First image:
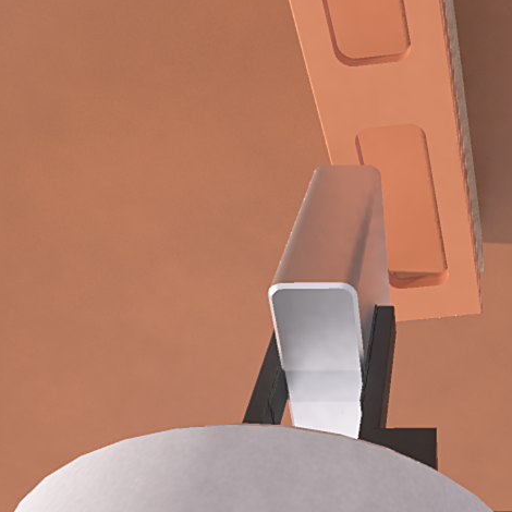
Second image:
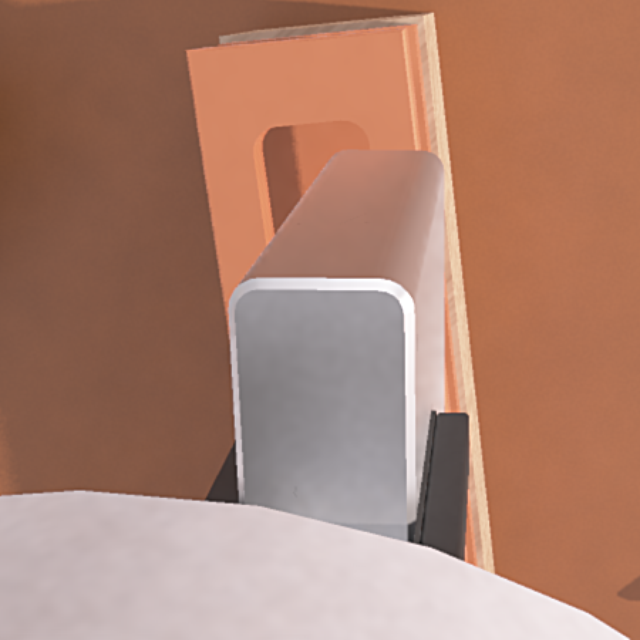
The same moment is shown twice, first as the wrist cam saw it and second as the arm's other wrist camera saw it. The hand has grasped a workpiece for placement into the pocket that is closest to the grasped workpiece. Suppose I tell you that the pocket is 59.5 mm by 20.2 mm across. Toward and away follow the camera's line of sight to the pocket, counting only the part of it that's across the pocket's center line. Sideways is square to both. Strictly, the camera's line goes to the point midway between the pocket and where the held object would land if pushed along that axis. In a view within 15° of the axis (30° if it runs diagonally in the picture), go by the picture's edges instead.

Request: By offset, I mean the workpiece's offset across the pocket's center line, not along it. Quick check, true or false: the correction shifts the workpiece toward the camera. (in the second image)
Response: False
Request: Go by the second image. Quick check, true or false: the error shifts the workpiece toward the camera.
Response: True
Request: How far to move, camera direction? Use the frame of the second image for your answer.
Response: 5.8 mm away from the camera.
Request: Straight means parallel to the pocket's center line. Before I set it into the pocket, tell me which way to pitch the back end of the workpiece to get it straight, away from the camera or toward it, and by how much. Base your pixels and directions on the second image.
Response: Toward the camera by 3.2°
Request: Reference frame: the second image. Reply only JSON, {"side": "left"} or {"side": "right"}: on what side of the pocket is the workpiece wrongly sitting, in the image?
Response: {"side": "right"}
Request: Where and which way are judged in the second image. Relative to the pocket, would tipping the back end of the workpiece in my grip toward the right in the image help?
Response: No
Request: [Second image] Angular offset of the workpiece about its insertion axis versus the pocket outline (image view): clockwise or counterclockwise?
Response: clockwise
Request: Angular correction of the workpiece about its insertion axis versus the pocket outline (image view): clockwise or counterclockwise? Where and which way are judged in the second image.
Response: counterclockwise
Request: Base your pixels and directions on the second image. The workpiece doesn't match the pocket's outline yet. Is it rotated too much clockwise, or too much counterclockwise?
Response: It's rotated too much clockwise.
